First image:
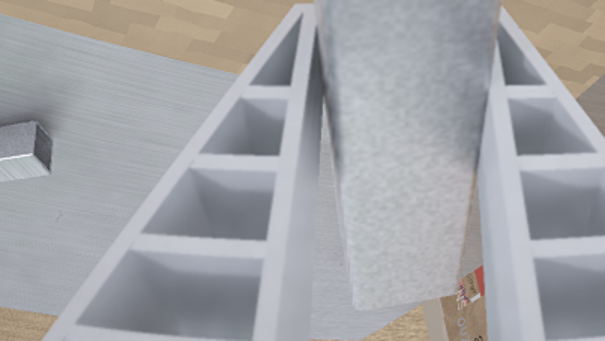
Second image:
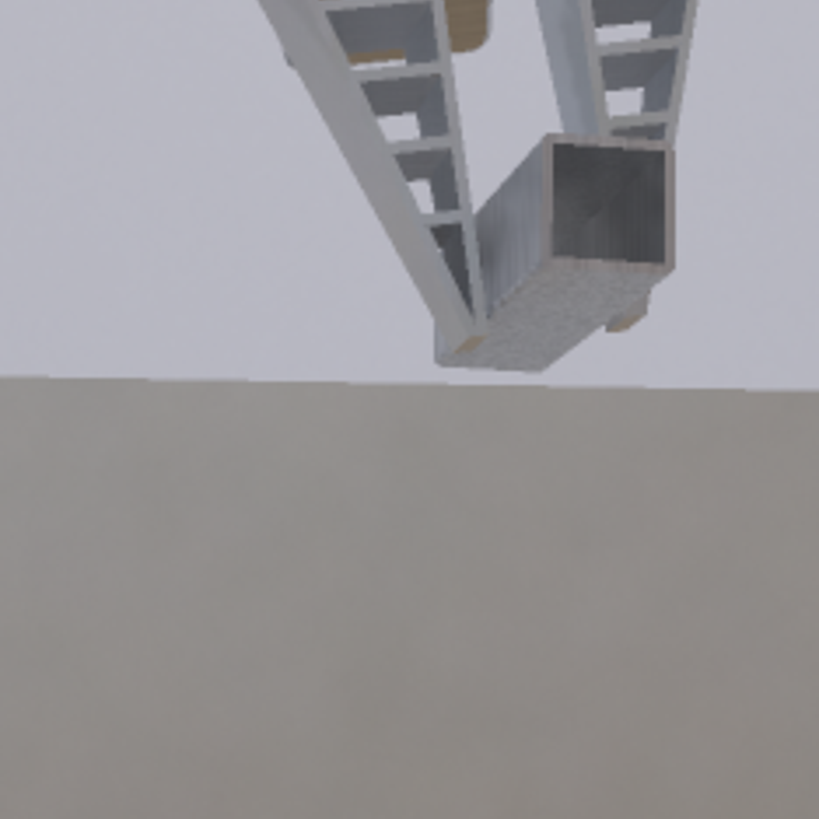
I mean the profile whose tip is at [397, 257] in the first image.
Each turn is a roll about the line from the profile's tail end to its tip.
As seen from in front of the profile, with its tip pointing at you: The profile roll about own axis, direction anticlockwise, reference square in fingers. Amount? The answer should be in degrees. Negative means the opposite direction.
-11
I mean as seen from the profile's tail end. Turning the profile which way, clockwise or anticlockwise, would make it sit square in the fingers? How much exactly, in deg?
11° clockwise
